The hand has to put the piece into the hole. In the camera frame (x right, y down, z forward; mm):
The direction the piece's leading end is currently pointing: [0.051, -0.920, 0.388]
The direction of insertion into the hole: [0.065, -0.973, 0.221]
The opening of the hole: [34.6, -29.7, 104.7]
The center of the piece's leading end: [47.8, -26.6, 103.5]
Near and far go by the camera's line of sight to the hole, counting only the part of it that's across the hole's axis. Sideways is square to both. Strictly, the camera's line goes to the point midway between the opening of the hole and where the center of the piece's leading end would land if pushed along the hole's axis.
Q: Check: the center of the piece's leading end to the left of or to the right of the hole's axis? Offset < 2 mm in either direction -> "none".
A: right

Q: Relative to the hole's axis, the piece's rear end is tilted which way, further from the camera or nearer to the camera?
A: nearer

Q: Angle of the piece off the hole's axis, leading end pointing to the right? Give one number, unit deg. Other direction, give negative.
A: -4
